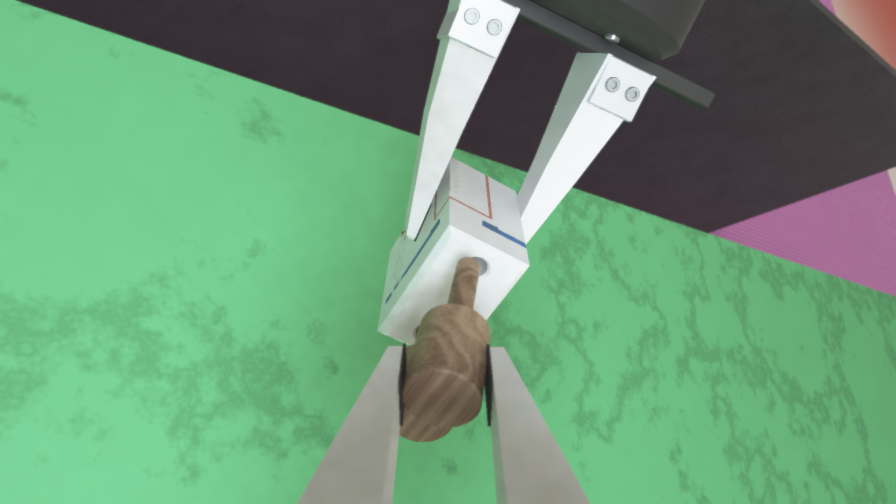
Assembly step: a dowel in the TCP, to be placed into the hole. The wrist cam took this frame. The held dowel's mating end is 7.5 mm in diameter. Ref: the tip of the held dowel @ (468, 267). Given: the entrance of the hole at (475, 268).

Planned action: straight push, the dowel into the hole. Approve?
Not yet. Tilt the dowel's tail end 8 deg to the right, pivoting on its tip. Move the dowel 2.3 mm to the right and 6.8 mm further from the camera. Then guide it straight in.
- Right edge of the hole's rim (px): (487, 268)
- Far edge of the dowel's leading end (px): (468, 277)
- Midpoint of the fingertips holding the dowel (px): (445, 364)
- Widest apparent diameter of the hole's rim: 25 px
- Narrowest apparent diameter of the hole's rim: 20 px
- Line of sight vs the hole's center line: 35 deg
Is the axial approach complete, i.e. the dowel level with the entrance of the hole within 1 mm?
No
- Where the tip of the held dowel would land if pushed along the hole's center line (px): (467, 251)
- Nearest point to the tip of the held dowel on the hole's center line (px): (476, 284)
